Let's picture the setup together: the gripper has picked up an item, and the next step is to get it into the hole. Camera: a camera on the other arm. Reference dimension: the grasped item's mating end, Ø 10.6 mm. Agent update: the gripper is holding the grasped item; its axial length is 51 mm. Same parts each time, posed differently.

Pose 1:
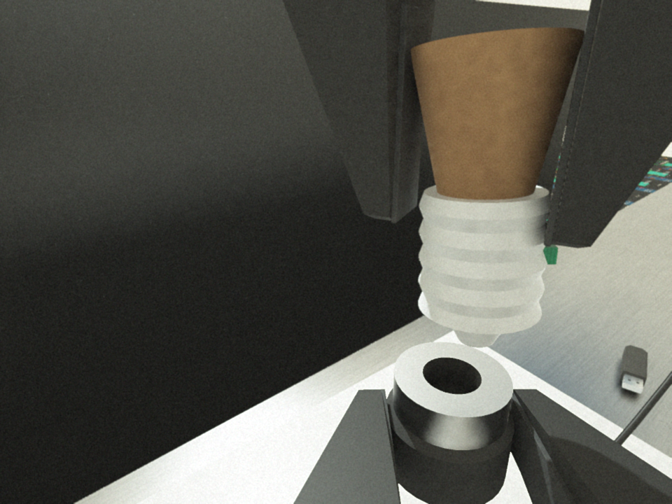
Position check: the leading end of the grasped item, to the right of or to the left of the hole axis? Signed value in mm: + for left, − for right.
-3.7

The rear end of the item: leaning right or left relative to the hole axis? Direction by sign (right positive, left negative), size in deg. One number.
-3

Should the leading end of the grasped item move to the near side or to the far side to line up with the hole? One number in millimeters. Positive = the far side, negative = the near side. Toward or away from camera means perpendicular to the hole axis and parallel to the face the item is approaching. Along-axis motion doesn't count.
3.2

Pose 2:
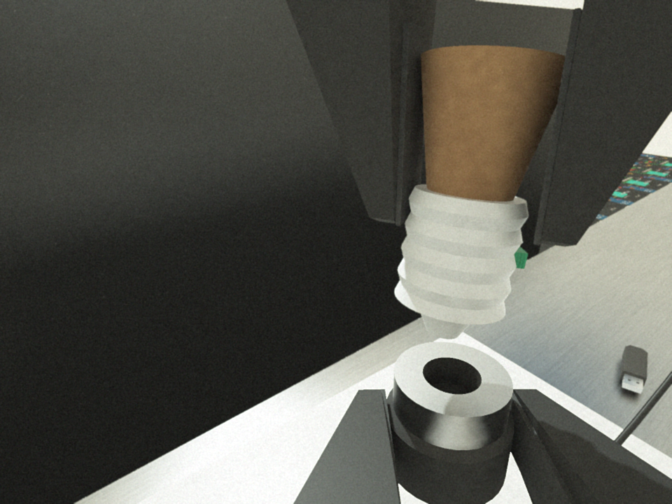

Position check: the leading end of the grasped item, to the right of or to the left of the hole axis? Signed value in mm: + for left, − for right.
2.7

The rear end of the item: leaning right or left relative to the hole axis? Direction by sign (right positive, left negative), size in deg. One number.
5

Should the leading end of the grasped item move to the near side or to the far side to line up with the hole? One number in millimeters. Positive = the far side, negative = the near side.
-0.2

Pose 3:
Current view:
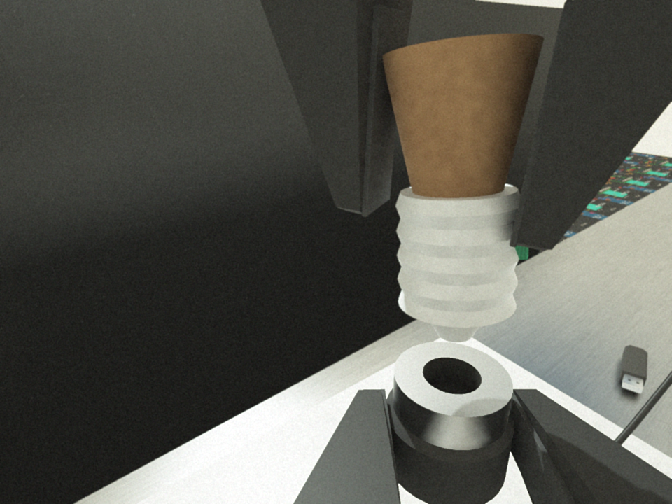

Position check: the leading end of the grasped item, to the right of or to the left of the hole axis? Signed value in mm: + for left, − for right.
0.2

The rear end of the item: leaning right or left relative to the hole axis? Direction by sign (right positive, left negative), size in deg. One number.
-4

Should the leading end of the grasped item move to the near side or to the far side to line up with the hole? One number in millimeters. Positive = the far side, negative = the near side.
2.1

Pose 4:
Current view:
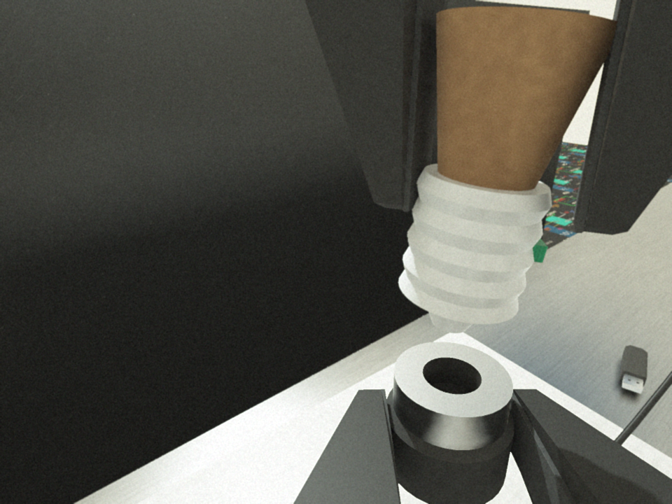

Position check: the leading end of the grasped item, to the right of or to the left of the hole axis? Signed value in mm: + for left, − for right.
1.5

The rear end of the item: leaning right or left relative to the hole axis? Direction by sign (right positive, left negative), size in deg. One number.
7

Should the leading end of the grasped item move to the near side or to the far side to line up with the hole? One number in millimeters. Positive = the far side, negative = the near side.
3.7

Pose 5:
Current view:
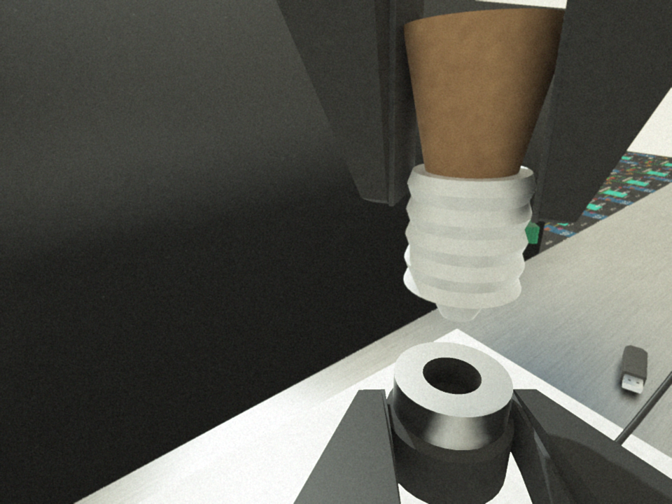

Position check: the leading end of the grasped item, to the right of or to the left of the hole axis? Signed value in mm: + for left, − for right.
0.1

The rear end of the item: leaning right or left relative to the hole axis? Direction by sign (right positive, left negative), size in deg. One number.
-1

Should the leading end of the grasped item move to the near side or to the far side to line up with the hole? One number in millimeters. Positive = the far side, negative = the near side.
-0.2

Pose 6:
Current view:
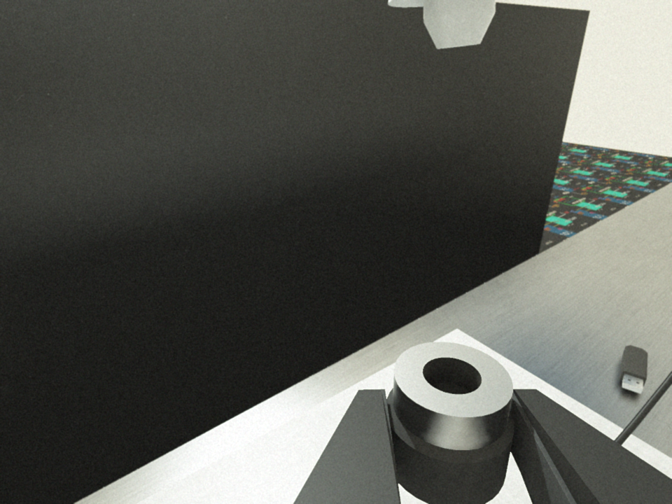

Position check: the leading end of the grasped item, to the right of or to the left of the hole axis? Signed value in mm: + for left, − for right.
4.3

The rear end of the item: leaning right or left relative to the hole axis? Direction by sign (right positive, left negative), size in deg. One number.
-4

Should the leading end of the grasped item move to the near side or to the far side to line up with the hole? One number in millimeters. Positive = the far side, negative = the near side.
-0.8

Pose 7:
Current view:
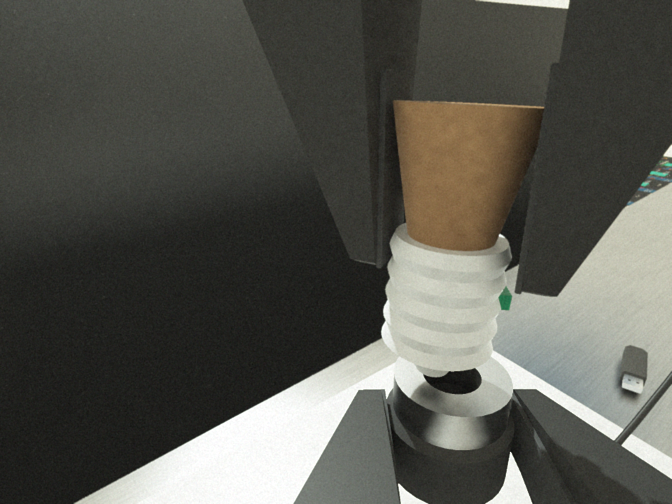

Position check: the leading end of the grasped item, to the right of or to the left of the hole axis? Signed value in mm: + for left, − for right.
4.1

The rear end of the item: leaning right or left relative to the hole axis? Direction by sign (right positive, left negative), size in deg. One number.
3

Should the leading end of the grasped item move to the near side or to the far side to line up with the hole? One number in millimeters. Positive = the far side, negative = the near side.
2.7

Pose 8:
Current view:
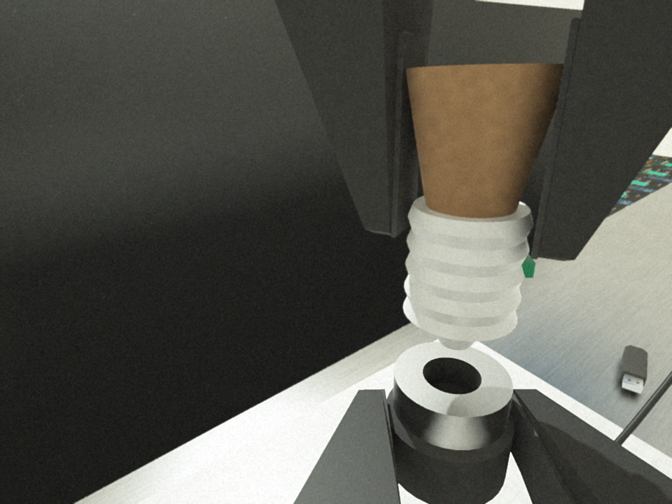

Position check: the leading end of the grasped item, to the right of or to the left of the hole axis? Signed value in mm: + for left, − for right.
0.0

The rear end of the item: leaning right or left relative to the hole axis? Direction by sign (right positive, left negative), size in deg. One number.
0

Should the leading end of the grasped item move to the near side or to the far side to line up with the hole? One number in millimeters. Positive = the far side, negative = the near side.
0.0
